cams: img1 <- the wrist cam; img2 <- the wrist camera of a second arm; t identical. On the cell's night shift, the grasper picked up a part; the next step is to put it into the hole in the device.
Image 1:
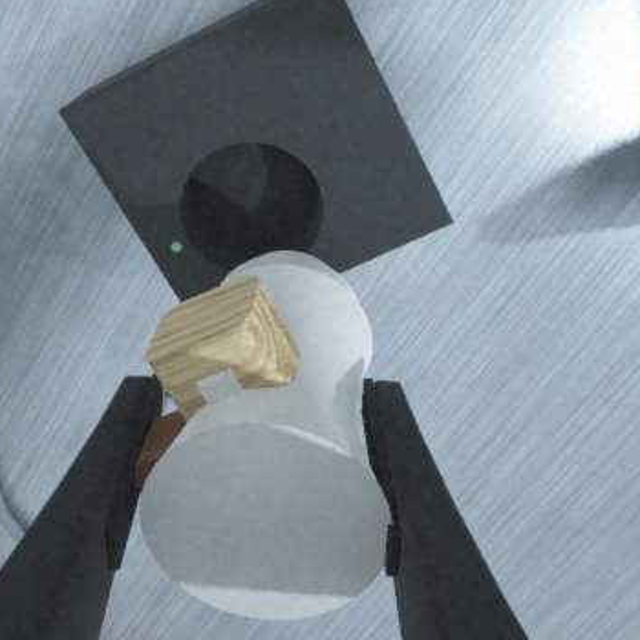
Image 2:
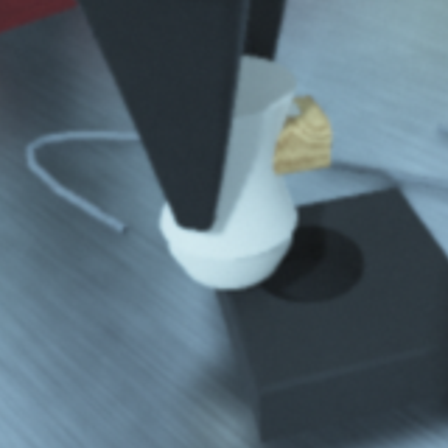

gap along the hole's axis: 4.7 mm
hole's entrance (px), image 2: (306, 261)
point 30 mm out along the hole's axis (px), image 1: (238, 303)
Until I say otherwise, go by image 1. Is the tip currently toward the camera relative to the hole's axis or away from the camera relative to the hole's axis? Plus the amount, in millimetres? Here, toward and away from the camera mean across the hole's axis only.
away, 16.5 mm
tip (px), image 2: (231, 258)
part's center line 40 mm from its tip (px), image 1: (268, 488)
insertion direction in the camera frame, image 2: [0.02, 0.80, 0.60]
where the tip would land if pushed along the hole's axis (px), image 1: (288, 286)
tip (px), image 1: (288, 300)
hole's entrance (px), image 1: (251, 210)
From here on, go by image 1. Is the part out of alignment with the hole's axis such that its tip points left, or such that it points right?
right
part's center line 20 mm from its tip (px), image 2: (227, 187)
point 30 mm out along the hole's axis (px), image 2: (307, 160)
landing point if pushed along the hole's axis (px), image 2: (232, 272)
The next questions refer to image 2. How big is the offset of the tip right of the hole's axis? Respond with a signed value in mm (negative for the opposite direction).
-18.2
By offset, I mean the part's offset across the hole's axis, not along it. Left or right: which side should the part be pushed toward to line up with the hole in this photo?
right
